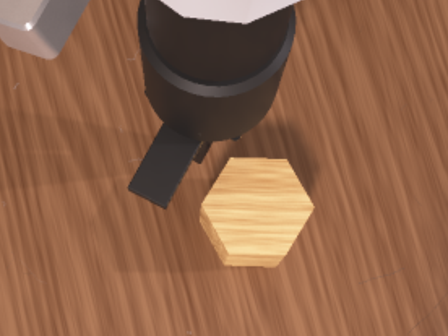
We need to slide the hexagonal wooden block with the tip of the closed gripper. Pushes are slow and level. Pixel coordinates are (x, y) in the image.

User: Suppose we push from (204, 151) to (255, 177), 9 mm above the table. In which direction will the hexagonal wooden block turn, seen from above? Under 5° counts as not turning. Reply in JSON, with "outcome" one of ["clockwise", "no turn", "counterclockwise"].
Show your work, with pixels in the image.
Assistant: In the image, it goes mostly right.
The center of mass is at (254, 214). Projected to the push's height, it's at (252, 219).
The push's line passes above the center of mass.
Pushing right, above the center of mass, turns it clockwise.
Answer: {"outcome": "clockwise"}
